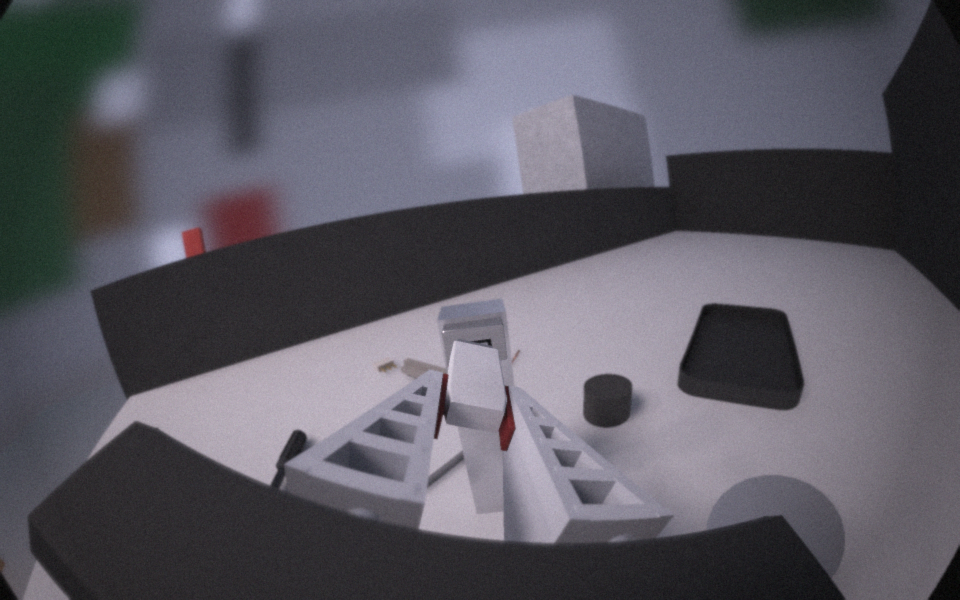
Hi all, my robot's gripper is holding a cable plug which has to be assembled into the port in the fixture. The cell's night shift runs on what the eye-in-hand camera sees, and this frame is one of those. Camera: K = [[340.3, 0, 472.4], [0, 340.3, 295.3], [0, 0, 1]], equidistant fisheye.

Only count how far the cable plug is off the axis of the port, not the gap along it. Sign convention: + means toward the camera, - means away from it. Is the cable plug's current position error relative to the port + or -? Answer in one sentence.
The error is +.
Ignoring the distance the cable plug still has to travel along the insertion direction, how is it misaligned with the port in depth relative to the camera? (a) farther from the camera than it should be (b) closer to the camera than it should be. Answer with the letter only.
b
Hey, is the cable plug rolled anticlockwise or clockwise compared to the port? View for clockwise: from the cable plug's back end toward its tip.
clockwise
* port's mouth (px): [474, 346]
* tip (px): [473, 347]
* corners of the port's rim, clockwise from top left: [457, 342], [491, 338], [492, 349], [459, 353]
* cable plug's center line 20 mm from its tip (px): [474, 371]
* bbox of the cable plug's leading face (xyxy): [454, 338, 493, 356]
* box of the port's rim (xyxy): [457, 338, 492, 353]
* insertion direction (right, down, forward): [0.00, -0.25, 0.97]
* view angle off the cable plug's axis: 23 degrees
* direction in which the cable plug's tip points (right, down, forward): [0.00, -0.25, 0.97]
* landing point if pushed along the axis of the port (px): [473, 330]
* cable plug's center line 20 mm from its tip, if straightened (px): [474, 371]
